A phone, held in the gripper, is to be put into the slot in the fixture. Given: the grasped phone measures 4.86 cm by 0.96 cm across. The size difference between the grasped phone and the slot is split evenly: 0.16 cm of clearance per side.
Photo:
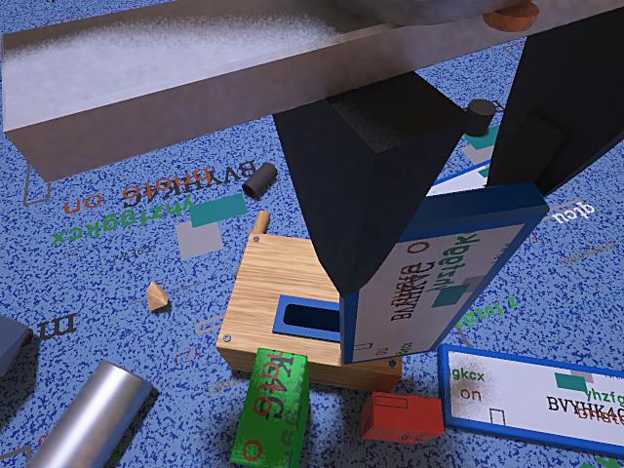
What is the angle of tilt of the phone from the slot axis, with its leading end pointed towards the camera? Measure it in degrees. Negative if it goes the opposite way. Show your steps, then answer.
If it were straight, the phone would be seen about 20° from end-on
It's seen about 16° from end-on
Its back end leans 20 - 16 = 4° towards the camera, so its leading end points away from the camera
Answer: -4
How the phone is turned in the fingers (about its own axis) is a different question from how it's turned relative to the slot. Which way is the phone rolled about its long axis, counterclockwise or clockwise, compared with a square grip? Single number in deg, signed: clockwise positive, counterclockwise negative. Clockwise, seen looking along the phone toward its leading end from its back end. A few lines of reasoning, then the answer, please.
Across its leading end, its midline runs from (344, 355) to (430, 342)
Square in the fingers, that would run from (349, 371) to (423, 328)
So it's rolled about 20° clockwise
Answer: +20
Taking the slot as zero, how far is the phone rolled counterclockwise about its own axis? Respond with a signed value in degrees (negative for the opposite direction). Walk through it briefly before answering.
Across its leading end, its midline runs from (344, 355) to (430, 342)
Matched to the slot, that would run from (343, 343) to (432, 355)
So it's rolled about 16° counterclockwise
Answer: +16
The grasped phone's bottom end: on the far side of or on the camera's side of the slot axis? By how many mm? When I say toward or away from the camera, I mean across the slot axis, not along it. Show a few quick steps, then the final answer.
Leading end at (387, 349), slot at (329, 320)
Gap along the axis ≈ 5.3 mm
Pushed straight in, it lands at (385, 352)
Its miss has a component of 12.7 px towards the camera
Scale that way ≈ 1.75 px/mm
Offset = 12.7 / 1.75 = 7.3 mm
Answer: 7.3 mm to the camera's side
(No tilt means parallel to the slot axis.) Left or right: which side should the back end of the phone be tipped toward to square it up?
Right
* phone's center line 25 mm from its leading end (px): (392, 335)
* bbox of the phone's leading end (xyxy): [342, 336, 432, 362]
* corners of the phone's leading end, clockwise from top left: (342, 349), (428, 336), (432, 349), (345, 362)
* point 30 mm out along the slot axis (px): (331, 297)
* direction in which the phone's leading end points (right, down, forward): [0.07, 0.53, 0.84]
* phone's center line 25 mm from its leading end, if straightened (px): (396, 332)
